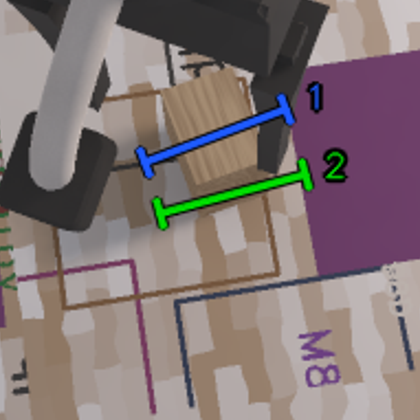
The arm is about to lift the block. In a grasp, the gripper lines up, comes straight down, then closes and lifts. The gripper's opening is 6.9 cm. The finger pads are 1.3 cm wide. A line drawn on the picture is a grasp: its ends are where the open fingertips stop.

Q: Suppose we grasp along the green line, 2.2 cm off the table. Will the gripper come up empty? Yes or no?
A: No
